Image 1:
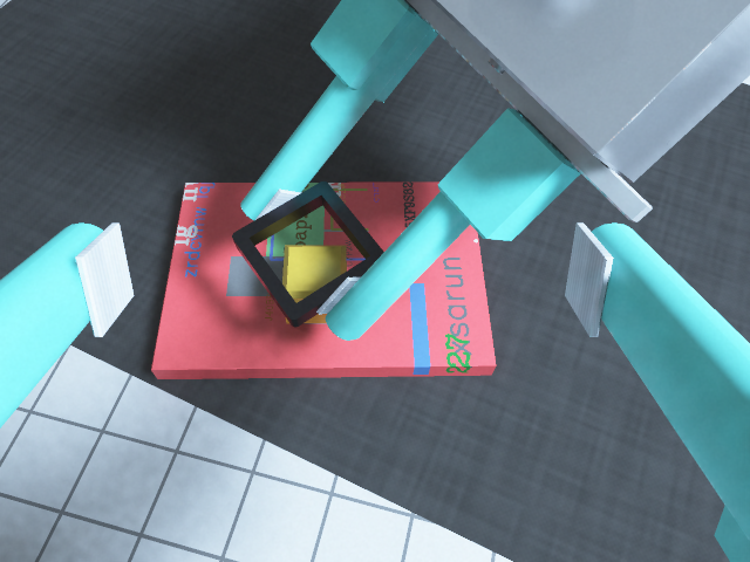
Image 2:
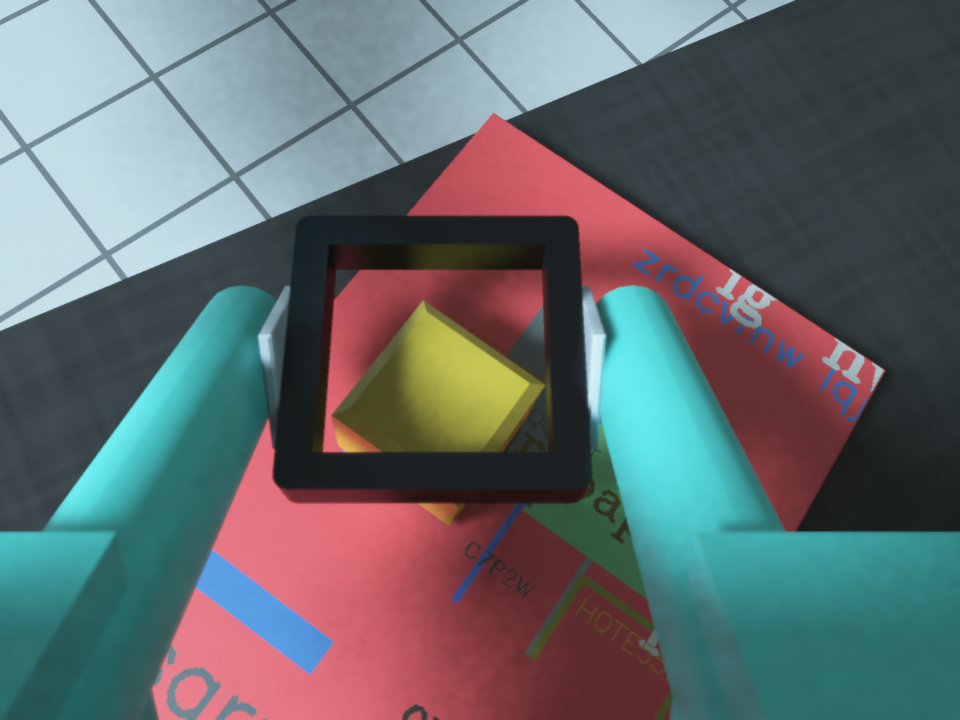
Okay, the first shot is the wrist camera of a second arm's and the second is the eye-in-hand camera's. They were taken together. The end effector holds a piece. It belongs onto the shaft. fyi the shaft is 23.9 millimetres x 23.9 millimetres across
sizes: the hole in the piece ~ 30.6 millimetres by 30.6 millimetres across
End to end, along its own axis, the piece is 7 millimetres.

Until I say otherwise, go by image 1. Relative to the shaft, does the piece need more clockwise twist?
Yes.
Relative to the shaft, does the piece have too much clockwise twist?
No.
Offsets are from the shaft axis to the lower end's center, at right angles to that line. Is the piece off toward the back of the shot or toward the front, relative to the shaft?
Toward the front
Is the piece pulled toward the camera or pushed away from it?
pulled
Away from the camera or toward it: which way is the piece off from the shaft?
toward
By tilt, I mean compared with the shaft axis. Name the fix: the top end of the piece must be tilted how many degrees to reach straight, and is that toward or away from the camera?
7 degrees away from the camera
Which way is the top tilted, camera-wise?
Toward the camera.
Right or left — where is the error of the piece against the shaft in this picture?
Left
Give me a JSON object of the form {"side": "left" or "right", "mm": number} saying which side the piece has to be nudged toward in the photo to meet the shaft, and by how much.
{"side": "right", "mm": 0.7}
